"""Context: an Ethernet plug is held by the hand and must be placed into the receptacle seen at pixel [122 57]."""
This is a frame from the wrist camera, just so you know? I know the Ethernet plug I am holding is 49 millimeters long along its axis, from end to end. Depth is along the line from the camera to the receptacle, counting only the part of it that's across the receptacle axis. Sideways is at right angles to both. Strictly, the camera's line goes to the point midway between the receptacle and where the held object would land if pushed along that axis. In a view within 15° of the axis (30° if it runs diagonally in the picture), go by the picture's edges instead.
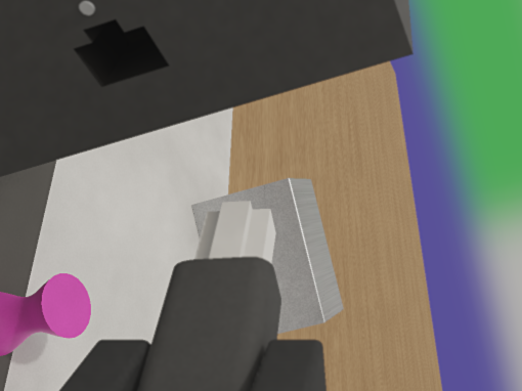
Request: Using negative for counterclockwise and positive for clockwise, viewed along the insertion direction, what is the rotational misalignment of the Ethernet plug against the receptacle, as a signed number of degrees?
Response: +16.8°
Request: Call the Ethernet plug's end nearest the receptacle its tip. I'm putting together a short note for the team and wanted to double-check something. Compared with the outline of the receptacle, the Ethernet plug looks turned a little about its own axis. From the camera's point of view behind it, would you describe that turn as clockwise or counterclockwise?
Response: Clockwise
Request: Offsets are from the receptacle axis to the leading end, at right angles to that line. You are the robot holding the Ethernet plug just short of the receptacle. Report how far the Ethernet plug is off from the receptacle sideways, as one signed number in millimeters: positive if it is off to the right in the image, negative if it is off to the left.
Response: +28 mm
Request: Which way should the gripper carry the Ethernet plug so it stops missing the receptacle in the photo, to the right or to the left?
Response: It should carry it to the left.
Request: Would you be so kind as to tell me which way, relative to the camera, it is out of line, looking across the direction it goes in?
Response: Away from the camera
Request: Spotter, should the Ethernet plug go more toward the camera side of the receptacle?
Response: Yes
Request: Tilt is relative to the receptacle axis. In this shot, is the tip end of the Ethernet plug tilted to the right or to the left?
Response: It's tilted to the left.
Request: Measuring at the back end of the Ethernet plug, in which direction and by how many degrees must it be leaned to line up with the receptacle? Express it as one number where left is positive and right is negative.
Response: +2.2°
